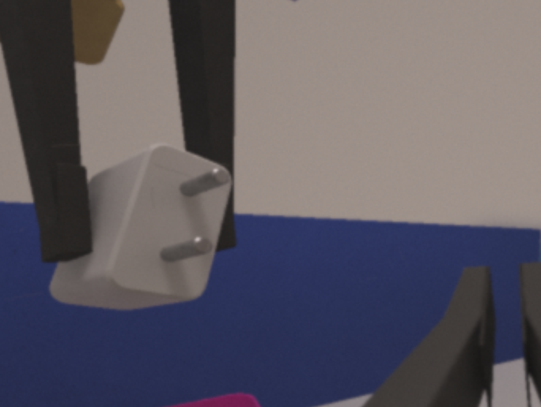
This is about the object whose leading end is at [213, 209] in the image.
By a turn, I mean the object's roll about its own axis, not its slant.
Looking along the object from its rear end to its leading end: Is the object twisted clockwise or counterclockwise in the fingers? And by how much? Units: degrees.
17.9° counterclockwise
